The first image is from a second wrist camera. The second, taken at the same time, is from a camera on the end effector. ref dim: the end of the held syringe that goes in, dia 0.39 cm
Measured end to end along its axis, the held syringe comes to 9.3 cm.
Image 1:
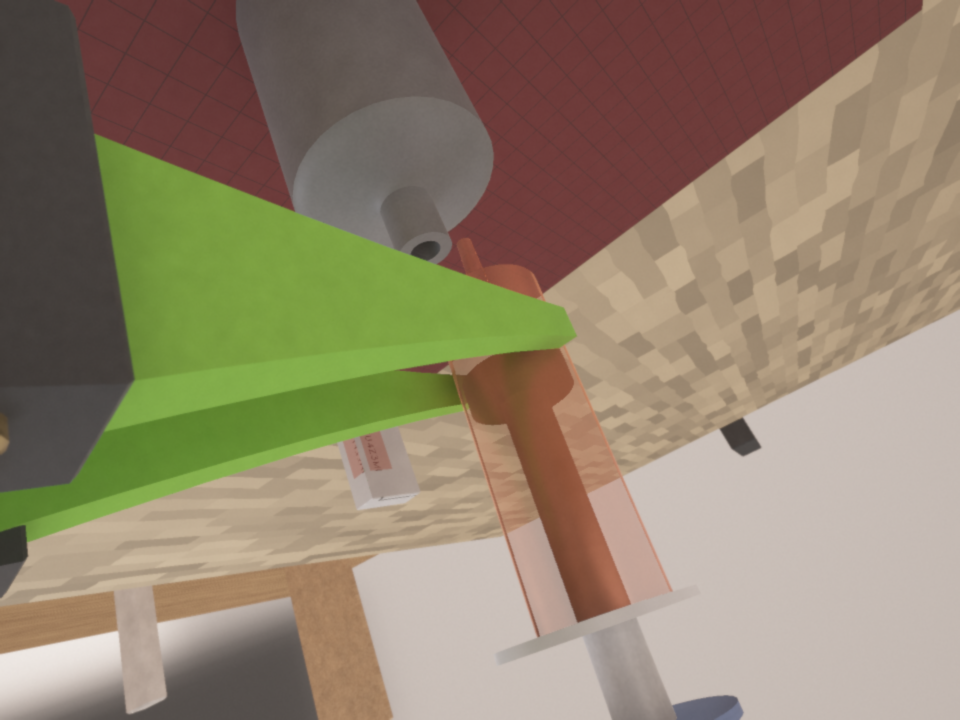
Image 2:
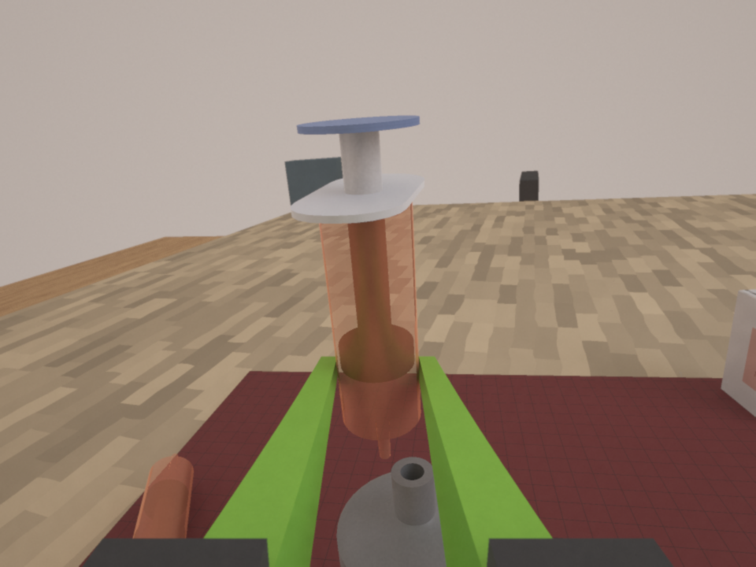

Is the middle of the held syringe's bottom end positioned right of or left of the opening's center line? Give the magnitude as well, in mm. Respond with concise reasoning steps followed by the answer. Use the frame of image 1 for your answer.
Tip at [463, 242], opening at [425, 251]
Gap along the axis ≈ 3.1 mm
Pushed straight in, it lands at [458, 231]
Its miss has a component of 38.2 px right
Scale that way ≈ 4.61 px/mm
Offset = 38.2 / 4.61 = 8.3 mm
Answer: right, 8.3 mm

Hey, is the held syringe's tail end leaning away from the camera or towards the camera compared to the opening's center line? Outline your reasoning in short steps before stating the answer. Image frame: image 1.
If it were straight, the held syringe would be seen about 55° from end-on
It's seen about 52° from end-on
Its tail end leans 55 - 52 = 3° towards the camera, so its tip points away from the camera
Answer: towards

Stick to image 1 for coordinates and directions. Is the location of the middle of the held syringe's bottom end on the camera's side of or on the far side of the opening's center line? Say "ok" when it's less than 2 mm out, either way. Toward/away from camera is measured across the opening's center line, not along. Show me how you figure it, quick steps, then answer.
Image 1: tip at [463, 242], opening at [425, 251]
Image 2: tip at [385, 455], opening at [412, 471]
Let g be the gap along the axis, d the offset away from image 1's camera, and s the offset to the right in image 1
s ≈ 8.3 mm
In image 1 it looks 1.4 mm out along the axis: 0.81 g + 0.58 d - 0.02 s = 1.4
In image 2 it looks -7.6 mm across the axis (right is positive): 0.59 d - 0.81 s = -7.6
Solving: g = 3.0 mm, d = -1.5 mm
Answer: ok

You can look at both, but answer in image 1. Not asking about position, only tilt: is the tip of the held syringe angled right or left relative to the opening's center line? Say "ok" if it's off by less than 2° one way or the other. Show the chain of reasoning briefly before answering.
Tip at [463, 242]
50 mm back along its center line: [545, 457]
If it were straight, that would be at [562, 455]
The difference has a component of 17.3 px left
At about 5.69 px/mm, that's 17.3 / 5.69 = 3.0 mm
Its tail end leans asin(3.0 / 50) = 3° that way, so its tip points right
Answer: right
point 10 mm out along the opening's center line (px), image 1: [440, 287]
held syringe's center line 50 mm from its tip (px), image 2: [372, 301]
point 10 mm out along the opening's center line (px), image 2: [410, 442]
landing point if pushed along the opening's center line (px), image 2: [385, 464]

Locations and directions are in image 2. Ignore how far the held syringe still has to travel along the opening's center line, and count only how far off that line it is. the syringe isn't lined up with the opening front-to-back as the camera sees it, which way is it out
back, away from the camera

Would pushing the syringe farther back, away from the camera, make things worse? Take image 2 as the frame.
Yes

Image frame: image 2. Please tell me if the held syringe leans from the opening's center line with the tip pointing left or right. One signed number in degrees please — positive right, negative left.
-1

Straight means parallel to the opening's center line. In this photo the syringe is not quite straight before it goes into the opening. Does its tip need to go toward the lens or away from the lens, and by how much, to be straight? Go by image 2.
Toward the lens, 5°
